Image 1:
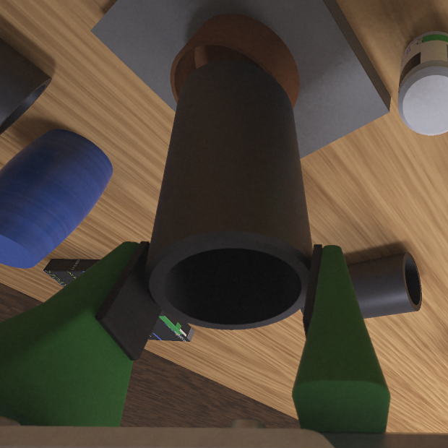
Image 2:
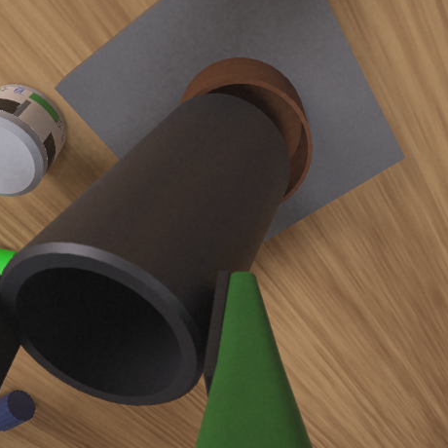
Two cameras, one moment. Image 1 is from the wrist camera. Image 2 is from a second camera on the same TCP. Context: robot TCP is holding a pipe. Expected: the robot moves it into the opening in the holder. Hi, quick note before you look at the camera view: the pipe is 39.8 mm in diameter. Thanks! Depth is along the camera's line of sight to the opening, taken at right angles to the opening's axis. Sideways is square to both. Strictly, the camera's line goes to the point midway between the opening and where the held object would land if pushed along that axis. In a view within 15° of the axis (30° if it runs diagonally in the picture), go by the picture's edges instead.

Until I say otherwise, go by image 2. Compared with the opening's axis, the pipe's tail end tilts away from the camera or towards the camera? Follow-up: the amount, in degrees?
away, 1 degree

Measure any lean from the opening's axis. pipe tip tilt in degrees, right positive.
16

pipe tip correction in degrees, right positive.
-16

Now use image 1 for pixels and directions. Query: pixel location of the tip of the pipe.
[238, 117]

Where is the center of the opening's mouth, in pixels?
[230, 102]

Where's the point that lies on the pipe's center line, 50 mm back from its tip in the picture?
[237, 212]

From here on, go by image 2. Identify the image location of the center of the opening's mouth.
[243, 152]

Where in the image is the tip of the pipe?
[224, 162]

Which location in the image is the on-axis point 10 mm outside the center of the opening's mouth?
[243, 165]

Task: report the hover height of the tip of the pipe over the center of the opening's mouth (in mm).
8.6 mm

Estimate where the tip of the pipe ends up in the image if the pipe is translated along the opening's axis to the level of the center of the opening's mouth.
[225, 151]

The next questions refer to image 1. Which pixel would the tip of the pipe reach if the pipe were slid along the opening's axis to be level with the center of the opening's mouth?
[245, 104]

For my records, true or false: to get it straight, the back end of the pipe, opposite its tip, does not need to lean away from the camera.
False
